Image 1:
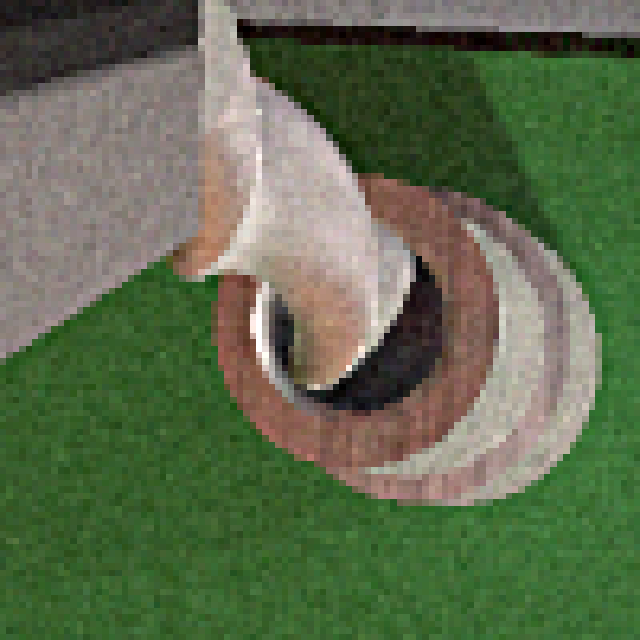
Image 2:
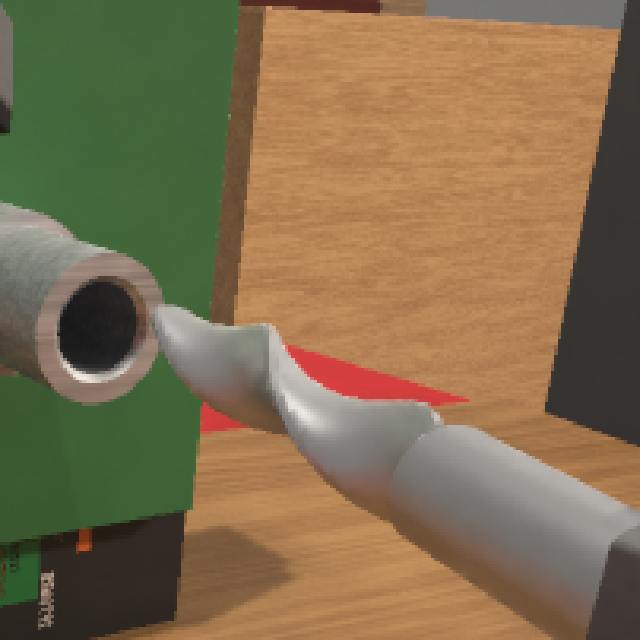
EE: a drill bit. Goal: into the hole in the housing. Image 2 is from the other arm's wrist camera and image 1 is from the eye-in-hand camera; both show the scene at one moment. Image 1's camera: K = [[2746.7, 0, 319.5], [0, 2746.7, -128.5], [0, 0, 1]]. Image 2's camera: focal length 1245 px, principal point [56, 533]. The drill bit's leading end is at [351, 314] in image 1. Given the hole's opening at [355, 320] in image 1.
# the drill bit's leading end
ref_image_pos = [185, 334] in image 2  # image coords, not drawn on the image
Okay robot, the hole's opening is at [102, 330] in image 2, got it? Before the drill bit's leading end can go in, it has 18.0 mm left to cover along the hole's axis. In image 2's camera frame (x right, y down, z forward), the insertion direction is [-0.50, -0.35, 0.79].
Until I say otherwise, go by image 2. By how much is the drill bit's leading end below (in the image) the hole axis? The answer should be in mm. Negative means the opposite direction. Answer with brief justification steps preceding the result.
Leading end at [185, 334], hole at [102, 330]
Gap along the axis ≈ 18.0 mm
Pushed straight in, it lands at [108, 304]
Its miss has a component of 26.2 px up in the image
Scale that way ≈ 7.5 px/mm
Offset = 26.2 / 7.5 = 3.5 mm
=> -3.5
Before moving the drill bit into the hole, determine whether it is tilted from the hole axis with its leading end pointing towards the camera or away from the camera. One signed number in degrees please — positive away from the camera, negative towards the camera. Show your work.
If it were straight, the drill bit would be seen about 39° from end-on
It's seen about 31° from end-on
Its rear end leans 39 - 31 = 8° towards the camera, so its leading end points away from the camera
=> 8
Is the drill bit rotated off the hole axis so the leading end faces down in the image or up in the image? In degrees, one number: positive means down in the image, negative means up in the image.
-5
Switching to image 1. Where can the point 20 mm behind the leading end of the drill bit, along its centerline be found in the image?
[278, 233]
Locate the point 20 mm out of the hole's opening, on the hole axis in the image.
[293, 297]
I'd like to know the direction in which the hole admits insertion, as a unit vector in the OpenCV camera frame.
[0.21, 0.23, 0.95]
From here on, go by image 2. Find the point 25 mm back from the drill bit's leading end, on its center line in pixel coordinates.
[289, 395]
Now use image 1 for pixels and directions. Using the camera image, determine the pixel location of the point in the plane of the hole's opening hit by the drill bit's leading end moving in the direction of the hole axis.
[402, 333]
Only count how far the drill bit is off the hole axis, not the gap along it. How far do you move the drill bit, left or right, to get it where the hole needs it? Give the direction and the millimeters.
3.4 mm left
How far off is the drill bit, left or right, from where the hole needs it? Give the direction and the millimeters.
3.4 mm right
